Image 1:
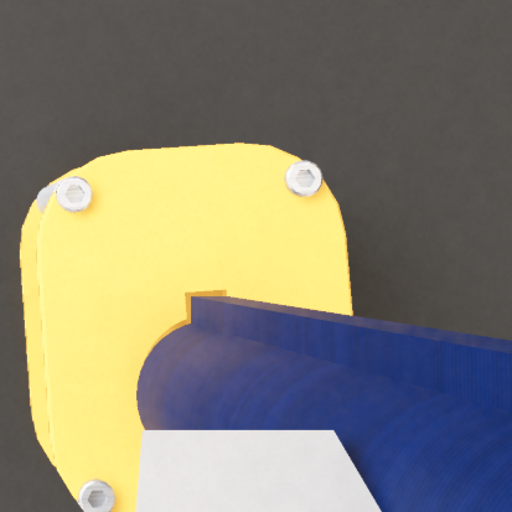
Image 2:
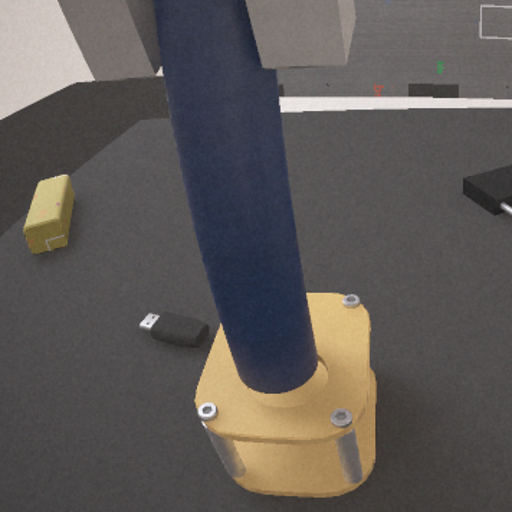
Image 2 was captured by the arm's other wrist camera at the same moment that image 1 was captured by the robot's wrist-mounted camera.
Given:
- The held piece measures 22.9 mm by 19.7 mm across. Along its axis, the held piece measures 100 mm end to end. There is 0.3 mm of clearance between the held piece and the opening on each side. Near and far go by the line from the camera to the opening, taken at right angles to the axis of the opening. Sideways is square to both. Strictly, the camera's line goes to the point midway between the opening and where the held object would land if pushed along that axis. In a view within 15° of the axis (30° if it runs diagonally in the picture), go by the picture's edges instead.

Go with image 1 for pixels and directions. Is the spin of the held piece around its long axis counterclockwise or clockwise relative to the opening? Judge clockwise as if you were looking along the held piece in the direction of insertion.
clockwise
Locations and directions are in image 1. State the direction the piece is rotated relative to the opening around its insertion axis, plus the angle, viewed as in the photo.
clockwise, 4°
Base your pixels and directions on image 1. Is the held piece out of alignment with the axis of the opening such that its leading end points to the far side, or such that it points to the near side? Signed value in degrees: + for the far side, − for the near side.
0
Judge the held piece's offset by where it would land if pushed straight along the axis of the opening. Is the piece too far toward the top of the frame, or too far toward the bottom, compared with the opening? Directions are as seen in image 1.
Too far toward the bottom
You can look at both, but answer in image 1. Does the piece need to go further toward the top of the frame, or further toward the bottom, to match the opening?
Further toward the top
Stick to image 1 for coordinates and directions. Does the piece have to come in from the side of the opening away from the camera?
No
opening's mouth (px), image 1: (213, 389)
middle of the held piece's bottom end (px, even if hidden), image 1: (209, 394)
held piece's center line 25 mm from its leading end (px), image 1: (264, 422)
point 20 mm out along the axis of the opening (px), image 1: (255, 409)
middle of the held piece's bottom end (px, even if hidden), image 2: (278, 365)
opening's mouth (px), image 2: (287, 375)
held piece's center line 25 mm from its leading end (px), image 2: (257, 283)
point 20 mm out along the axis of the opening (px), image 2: (271, 314)
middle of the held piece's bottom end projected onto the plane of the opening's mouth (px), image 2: (281, 376)
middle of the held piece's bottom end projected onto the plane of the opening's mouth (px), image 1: (202, 391)
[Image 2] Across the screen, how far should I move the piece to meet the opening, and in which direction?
1.4 mm to the right
